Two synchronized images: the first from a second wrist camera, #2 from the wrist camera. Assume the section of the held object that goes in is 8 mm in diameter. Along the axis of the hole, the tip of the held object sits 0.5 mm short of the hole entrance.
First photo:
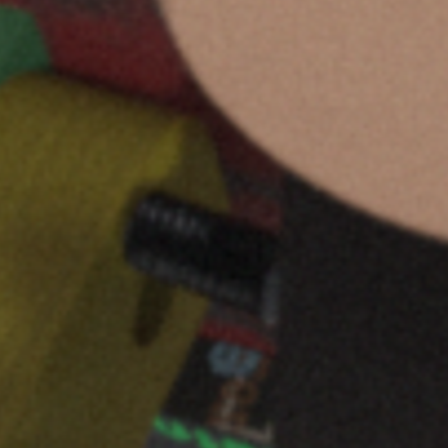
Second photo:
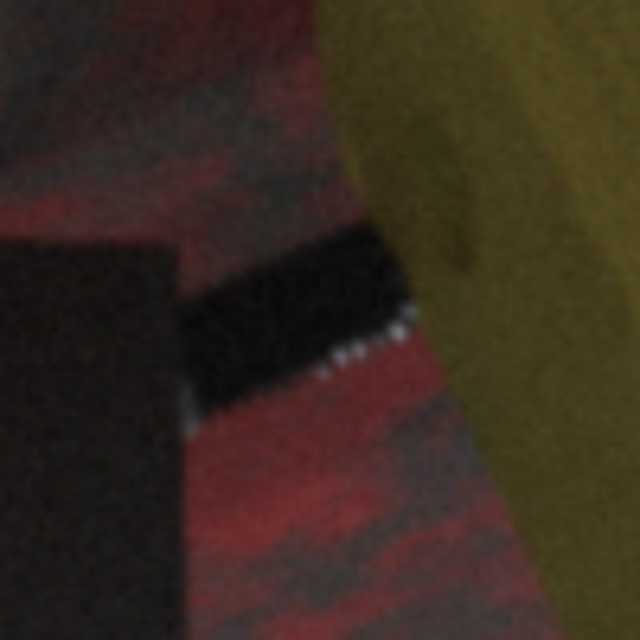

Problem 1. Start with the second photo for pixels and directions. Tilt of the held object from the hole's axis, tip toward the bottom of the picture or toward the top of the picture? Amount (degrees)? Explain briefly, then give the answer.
Tip at [388, 273]
10 mm back along its center line: [239, 340]
If it were straight, that would be at [234, 323]
The difference has a component of 17.7 px toward the bottom of the picture
At about 16.88 px/mm, that's 17.7 / 16.88 = 1.0 mm
Its rear end leans asin(1.0 / 10) = 6° that way, so its tip points toward the top of the picture
=> 6° up
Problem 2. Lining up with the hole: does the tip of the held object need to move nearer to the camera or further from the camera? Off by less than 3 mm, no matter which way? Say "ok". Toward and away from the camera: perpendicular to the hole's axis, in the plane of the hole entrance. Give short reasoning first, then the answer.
The second photo: tip at [388, 273], hole at [439, 190]
The first photo: tip at [144, 228], hole at [155, 303]
Let g be the gap along the axis, d the offset away from the second photo's camera, and s the offset downward in the second photo
s ≈ 3.6 mm
In the second photo it looks 4.5 mm out along the axis: 0.94 g + 0.33 d - 0.01 s = 4.5
In the first photo it looks -6.1 mm across the axis (down is positive): -0.72 d + 0.69 s = -6.1
Solving: g = 0.6 mm, d = 11.9 mm
=> nearer
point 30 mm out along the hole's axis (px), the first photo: [444, 397]
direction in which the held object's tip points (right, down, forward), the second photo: [0.91, -0.40, 0.11]
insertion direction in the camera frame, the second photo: [0.94, -0.30, 0.14]
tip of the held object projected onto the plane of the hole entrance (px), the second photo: [396, 270]
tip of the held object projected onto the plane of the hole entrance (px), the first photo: [138, 227]
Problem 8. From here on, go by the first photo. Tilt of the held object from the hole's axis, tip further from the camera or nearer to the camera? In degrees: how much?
6° further
